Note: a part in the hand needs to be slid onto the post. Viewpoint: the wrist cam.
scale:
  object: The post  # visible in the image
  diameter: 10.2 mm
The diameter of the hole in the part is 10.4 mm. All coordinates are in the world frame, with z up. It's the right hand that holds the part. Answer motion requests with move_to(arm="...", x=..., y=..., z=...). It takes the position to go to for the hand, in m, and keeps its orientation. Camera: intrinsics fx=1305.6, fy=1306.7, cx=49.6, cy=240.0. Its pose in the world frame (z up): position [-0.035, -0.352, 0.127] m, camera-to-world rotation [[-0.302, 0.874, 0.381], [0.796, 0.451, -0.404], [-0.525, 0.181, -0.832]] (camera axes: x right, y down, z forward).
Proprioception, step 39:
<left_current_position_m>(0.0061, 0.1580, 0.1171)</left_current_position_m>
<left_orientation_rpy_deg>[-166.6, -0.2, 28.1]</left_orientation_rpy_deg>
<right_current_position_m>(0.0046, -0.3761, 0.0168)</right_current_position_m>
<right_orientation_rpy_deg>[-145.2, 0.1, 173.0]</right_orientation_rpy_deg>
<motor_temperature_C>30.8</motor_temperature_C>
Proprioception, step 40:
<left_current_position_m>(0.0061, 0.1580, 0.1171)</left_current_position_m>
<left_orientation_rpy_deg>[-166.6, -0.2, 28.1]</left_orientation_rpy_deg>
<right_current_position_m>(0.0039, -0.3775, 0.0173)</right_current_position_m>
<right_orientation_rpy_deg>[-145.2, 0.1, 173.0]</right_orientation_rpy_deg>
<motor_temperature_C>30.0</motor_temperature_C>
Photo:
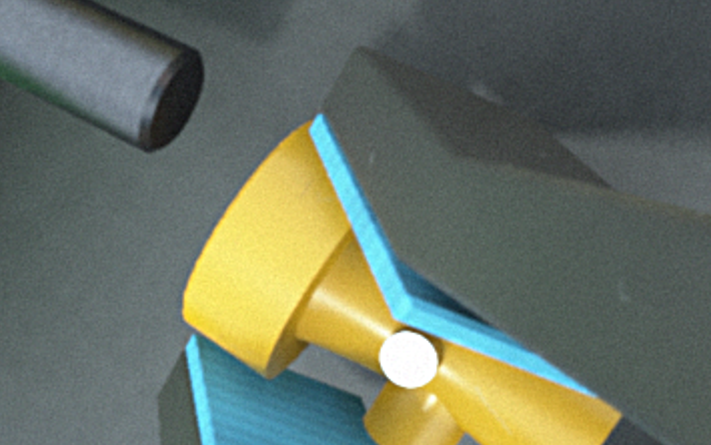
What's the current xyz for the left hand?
(0.0061, 0.1580, 0.1171)
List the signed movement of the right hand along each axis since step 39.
(-0.0007, -0.0014, 0.0005)
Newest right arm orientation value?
[-145.2, 0.1, 173.0]
